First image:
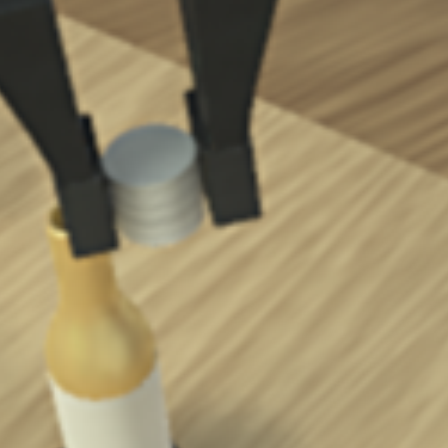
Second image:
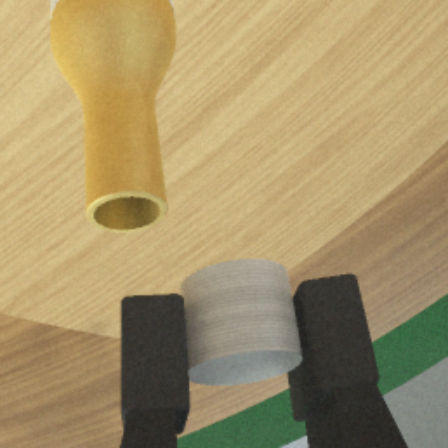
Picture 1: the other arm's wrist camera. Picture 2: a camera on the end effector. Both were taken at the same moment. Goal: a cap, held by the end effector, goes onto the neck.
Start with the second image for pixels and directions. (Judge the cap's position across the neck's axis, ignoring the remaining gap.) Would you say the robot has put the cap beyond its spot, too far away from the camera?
Yes
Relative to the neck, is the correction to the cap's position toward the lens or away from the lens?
Toward the lens
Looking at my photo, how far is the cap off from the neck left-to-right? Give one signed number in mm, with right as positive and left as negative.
+14 mm
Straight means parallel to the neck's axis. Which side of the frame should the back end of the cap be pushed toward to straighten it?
Right
